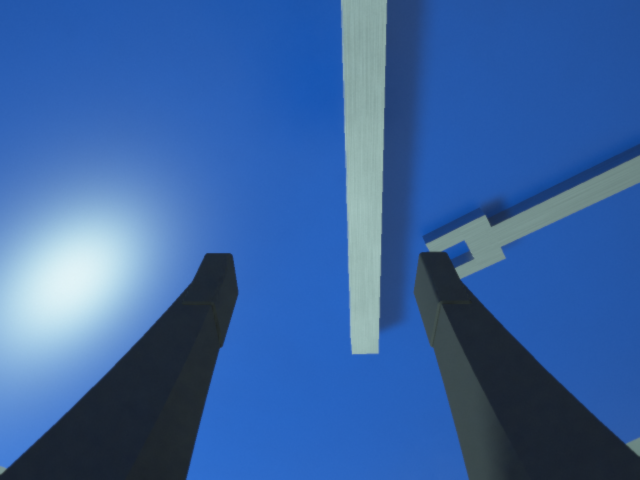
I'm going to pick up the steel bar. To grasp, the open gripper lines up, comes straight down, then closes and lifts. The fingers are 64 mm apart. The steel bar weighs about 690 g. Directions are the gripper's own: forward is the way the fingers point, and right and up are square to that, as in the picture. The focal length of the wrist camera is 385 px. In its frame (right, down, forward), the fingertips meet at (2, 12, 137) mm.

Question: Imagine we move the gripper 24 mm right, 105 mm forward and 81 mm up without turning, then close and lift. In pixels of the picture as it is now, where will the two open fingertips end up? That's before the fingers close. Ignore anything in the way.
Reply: (307, 8) and (441, 6)

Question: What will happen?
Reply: It swings in the fingers, since they grip too far from its center of mass.

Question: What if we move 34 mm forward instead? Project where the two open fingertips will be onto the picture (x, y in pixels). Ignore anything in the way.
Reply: (251, 227) and (399, 226)

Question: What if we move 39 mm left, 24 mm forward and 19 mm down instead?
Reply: (163, 277) and (310, 276)

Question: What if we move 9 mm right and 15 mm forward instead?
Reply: (267, 251) and (432, 250)

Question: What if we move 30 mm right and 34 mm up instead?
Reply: (318, 186) and (525, 184)

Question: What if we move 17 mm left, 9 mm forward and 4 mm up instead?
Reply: (193, 252) and (365, 251)

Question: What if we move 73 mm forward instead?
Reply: (263, 191) and (387, 190)

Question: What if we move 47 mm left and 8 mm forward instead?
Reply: (116, 261) and (285, 260)
